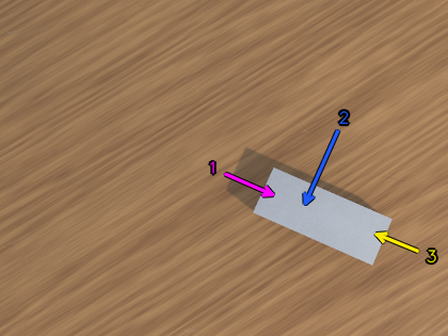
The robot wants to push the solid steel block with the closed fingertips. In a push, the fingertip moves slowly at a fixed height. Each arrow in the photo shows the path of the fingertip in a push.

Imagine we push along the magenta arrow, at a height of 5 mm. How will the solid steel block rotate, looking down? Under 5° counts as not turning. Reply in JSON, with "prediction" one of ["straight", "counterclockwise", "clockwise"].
{"prediction": "straight"}
